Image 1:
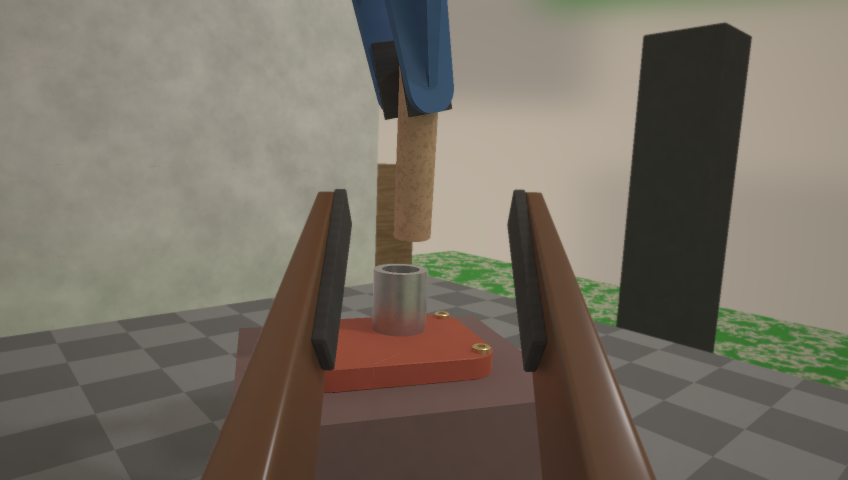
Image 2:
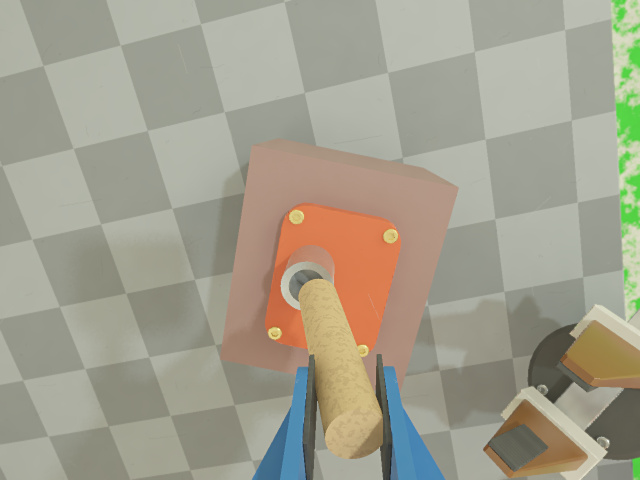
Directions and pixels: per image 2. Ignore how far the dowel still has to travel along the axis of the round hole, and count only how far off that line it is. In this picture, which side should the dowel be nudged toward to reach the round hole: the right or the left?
It should be nudged toward the left.
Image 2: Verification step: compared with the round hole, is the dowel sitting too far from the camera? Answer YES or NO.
NO
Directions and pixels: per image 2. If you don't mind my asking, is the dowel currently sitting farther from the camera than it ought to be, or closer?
closer
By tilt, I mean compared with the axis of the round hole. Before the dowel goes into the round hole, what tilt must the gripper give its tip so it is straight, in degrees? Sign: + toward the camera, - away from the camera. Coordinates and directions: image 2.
-3°
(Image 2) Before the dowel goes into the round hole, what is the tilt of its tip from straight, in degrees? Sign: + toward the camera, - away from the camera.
+3°
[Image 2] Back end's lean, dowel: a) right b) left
a
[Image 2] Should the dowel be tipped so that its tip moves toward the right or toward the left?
Its tip should move toward the right.
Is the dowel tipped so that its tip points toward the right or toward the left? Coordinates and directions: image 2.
Its tip points toward the left.
